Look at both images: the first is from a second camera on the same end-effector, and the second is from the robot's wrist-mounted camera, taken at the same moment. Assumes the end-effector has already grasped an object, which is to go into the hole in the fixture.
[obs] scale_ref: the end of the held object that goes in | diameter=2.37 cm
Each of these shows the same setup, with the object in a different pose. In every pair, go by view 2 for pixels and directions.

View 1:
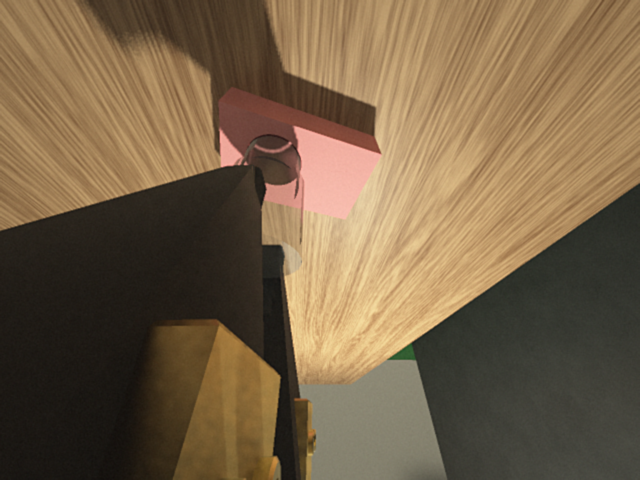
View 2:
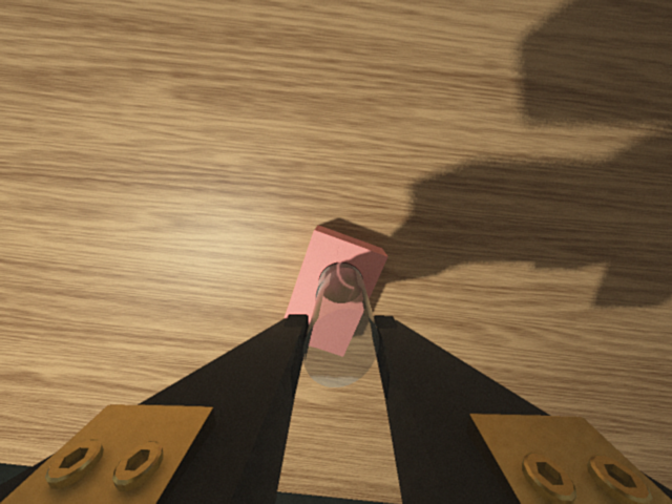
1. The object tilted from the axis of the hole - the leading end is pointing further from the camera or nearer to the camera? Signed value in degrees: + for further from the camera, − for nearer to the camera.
0
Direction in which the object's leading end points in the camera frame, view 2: [0.03, -0.27, 0.96]

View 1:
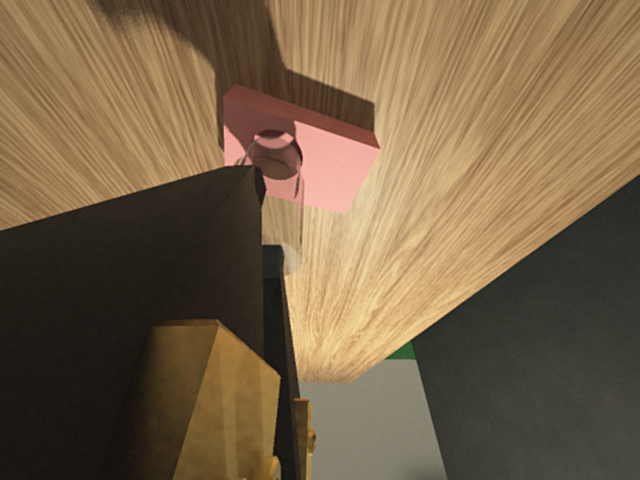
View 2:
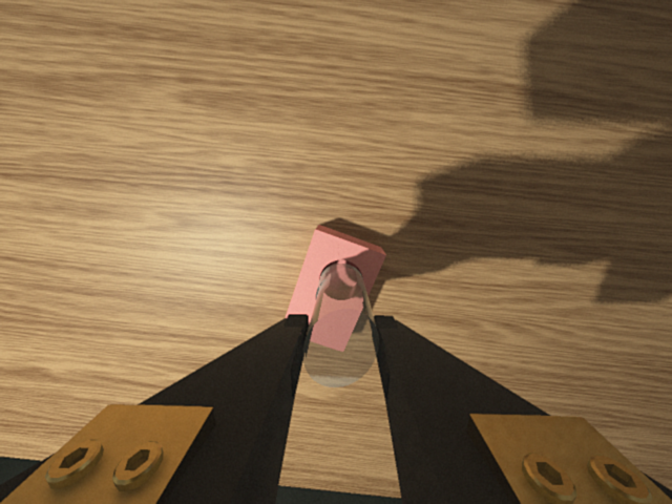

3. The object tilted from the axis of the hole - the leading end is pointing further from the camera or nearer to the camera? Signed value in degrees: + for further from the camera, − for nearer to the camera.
0
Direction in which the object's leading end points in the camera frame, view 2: [0.03, -0.27, 0.96]

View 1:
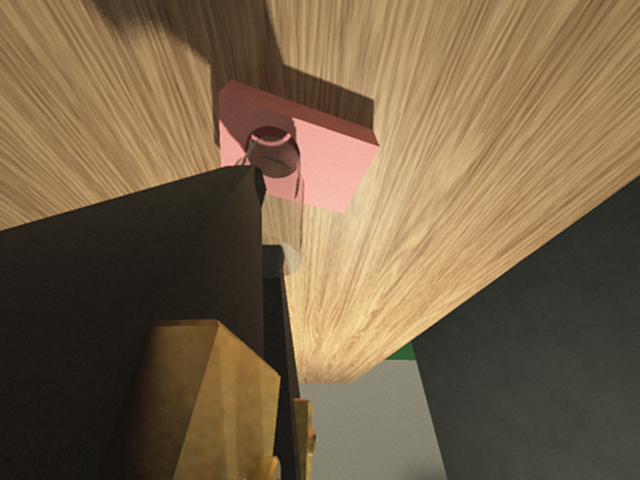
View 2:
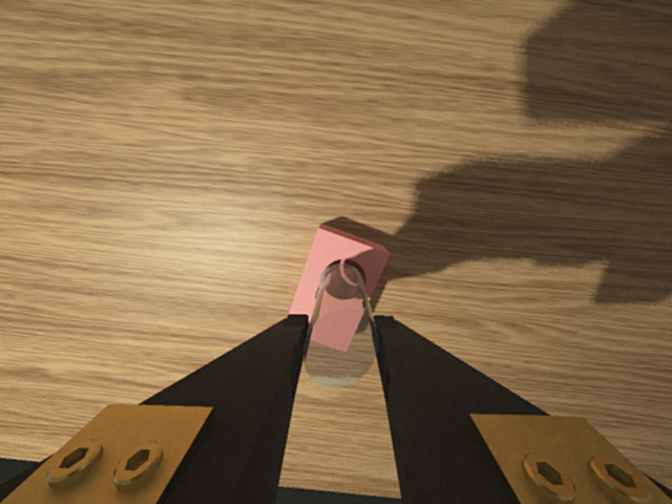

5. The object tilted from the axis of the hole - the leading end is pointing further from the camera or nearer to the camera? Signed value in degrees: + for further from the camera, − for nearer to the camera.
0
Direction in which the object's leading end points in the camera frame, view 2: [0.03, -0.27, 0.96]

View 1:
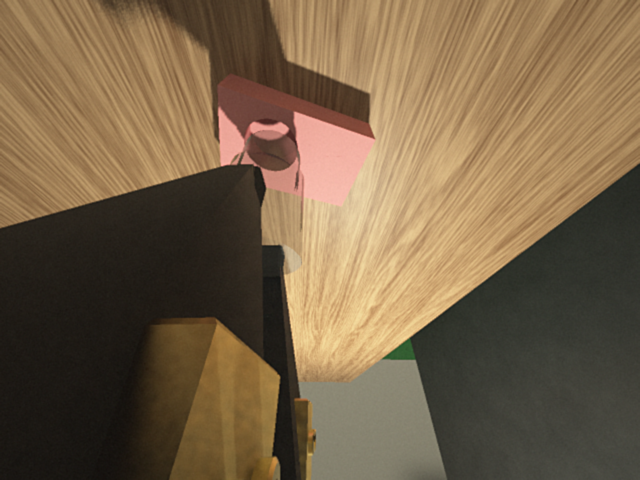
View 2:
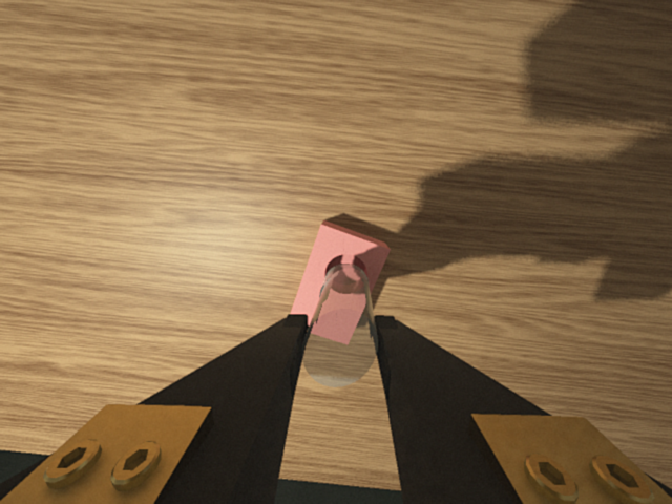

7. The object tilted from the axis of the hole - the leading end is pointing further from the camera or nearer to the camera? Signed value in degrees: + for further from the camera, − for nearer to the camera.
0
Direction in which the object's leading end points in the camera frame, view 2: [0.09, -0.26, 0.96]

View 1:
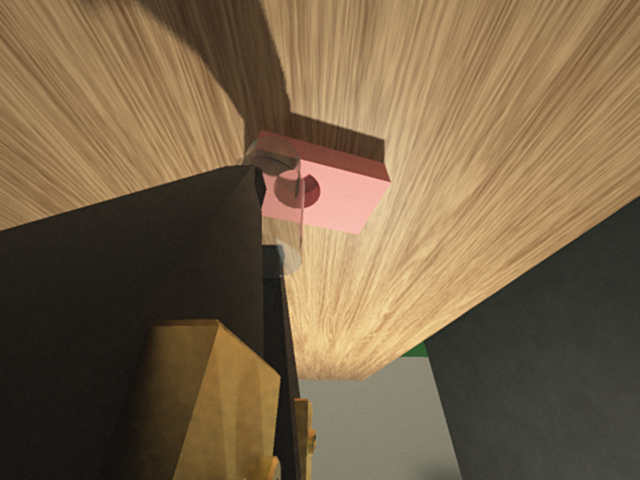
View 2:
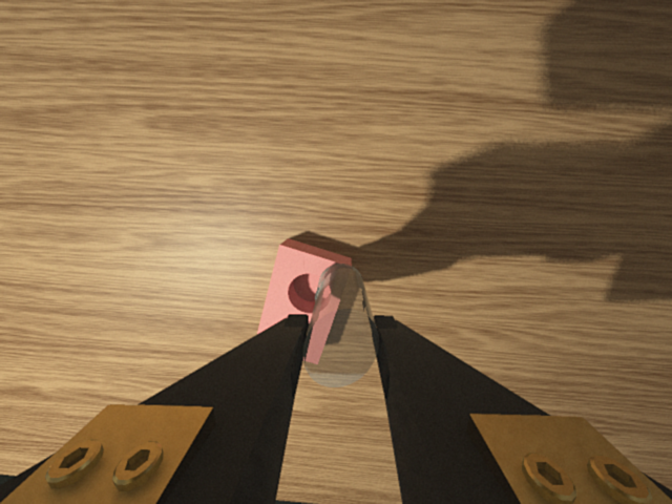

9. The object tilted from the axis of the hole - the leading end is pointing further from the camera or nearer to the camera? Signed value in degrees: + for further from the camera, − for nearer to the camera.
-1
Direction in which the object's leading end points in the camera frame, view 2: [0.03, -0.27, 0.96]

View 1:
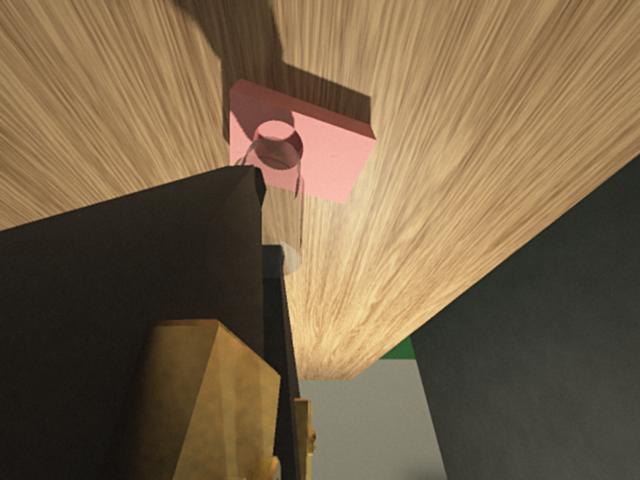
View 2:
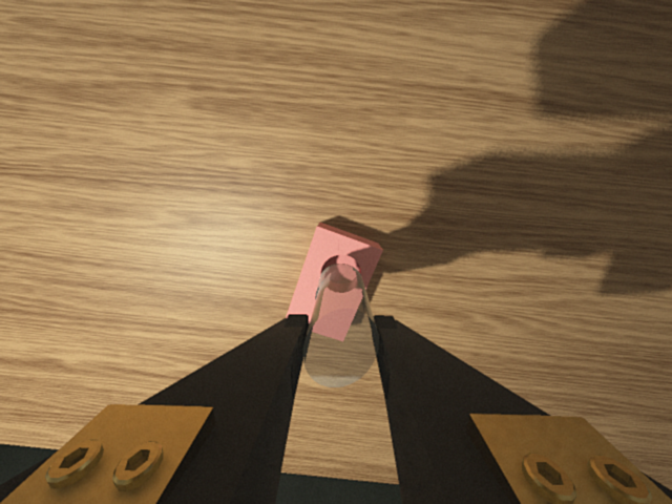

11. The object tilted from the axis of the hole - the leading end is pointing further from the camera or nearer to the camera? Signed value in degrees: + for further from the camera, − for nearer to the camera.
0
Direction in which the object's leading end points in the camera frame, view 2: [0.03, -0.27, 0.96]
